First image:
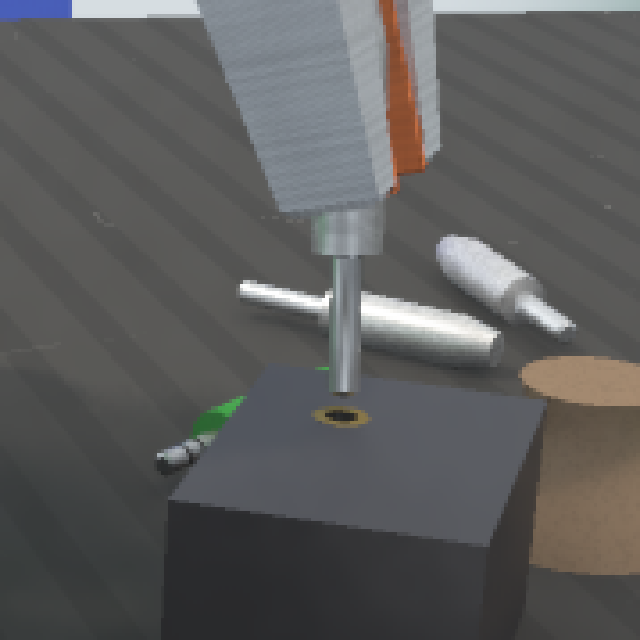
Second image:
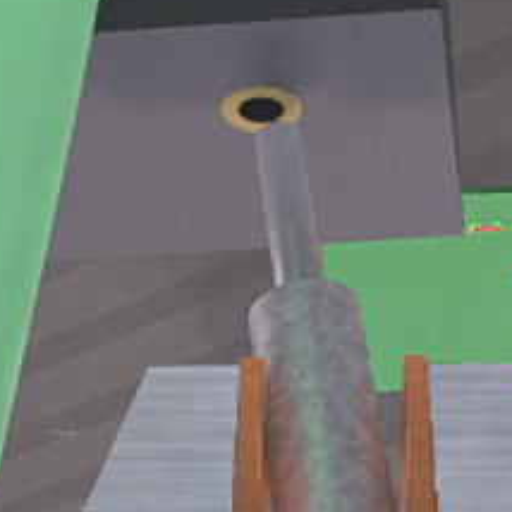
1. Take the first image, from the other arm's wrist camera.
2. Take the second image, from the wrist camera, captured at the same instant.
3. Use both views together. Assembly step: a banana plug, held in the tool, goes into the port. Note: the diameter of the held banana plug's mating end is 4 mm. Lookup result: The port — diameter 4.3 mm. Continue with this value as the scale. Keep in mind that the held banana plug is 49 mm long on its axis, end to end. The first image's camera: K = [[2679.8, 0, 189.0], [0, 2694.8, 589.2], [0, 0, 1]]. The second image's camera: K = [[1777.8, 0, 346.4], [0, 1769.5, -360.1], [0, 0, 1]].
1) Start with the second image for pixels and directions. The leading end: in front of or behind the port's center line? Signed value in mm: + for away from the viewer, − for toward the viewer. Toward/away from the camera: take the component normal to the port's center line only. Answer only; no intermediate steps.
-0.4
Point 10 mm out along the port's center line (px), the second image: (258, 211)
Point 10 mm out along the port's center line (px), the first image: (347, 341)
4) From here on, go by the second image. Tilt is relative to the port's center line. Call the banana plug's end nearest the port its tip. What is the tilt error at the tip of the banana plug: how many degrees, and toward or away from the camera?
6° away from the camera
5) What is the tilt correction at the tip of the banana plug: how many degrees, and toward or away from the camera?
6° toward the camera
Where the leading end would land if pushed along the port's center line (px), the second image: (277, 107)
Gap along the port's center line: 2.4 mm
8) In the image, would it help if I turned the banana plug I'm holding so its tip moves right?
Yes
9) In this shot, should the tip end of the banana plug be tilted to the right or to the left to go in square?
It should be tilted to the right.
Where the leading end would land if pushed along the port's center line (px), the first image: (341, 412)
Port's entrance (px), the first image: (341, 416)
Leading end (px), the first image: (343, 394)
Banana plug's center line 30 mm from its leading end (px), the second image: (325, 454)
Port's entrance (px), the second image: (261, 109)
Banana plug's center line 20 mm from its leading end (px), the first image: (347, 235)
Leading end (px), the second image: (276, 131)
